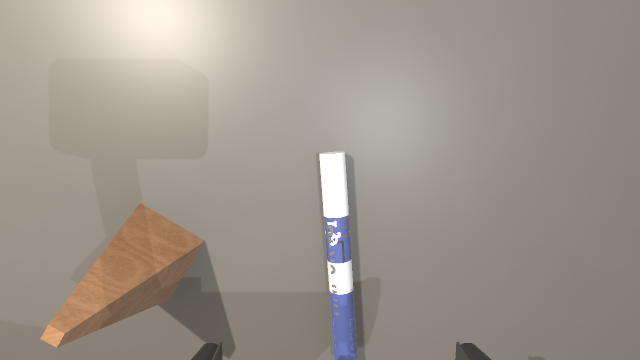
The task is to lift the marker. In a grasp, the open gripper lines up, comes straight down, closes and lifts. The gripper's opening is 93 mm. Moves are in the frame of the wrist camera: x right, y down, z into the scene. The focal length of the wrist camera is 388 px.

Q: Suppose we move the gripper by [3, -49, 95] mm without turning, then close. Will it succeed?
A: Yes

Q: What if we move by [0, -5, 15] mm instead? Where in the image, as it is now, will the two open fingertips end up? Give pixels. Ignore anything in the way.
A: [231, 328] and [443, 328]

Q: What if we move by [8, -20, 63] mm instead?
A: [265, 269] and [430, 269]

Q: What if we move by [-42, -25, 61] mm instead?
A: [174, 260] and [342, 261]

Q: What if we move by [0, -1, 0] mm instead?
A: [222, 354] and [455, 354]
